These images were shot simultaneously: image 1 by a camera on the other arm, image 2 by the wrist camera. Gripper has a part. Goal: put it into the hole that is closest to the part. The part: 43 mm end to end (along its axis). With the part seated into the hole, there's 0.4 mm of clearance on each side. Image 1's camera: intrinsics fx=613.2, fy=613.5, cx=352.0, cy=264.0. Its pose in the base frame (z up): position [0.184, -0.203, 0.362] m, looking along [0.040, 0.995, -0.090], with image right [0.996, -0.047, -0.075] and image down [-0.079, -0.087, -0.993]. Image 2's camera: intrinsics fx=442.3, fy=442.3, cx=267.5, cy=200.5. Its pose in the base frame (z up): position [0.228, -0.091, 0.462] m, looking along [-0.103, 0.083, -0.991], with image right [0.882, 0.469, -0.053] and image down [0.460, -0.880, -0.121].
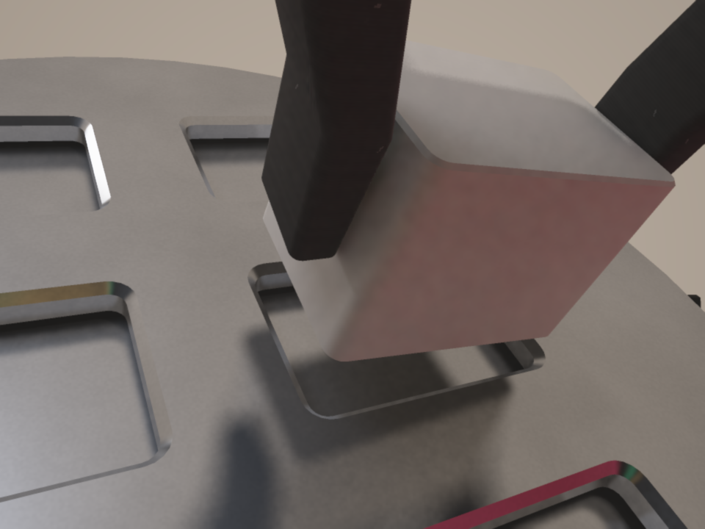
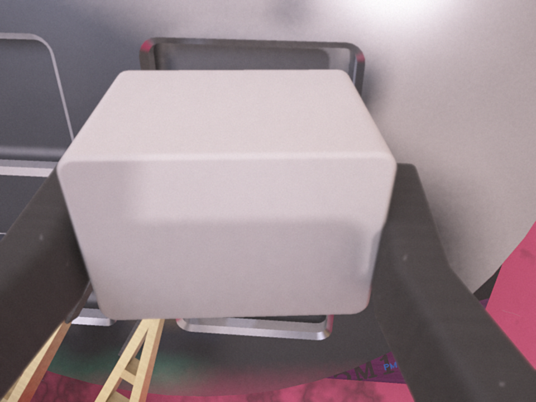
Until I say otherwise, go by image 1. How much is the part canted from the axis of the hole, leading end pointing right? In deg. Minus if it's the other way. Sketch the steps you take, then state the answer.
Leading end at (409, 276)
30 mm back along its center line: (474, 164)
If it were straight, that would be at (455, 159)
The difference has a component of 20.1 px right
At about 5.38 px/mm, that's 20.1 / 5.38 = 3.7 mm
Its back end leans asin(3.7 / 30) = 7° that way, so its leading end points left
=> -7

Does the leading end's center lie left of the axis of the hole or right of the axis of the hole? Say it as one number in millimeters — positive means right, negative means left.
-0.8

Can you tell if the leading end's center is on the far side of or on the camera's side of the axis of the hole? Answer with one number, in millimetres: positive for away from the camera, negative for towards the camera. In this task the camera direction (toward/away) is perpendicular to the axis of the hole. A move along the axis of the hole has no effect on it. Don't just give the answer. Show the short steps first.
Image 1: leading end at (409, 276), hole at (398, 315)
Image 2: leading end at (236, 143), hole at (251, 119)
Let g be the gap along the axis, d the offset away from image 1's camera, and s the offset to the right in image 1
s ≈ -0.8 mm
In image 1 it looks 8.6 mm out along the axis: 0.75 g + 0.67 d = 8.6
In image 2 it looks 7.2 mm out along the axis: 0.38 g - 0.83 d + 0.42 s = 7.2
Solving: g = 13.9 mm, d = -2.7 mm
=> -2.7
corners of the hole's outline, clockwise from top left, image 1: (252, 270), (453, 246), (543, 359), (317, 414)
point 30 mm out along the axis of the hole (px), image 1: (438, 213)
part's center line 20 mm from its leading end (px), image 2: (235, 183)
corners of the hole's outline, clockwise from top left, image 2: (144, 44), (359, 50), (343, 185), (161, 176)
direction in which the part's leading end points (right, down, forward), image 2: [-0.04, -0.58, 0.82]
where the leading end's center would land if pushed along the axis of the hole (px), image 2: (242, 124)
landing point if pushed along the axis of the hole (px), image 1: (391, 321)

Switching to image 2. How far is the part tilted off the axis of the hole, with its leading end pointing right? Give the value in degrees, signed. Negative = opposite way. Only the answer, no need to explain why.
-7

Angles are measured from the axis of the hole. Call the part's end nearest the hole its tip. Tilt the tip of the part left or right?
Right
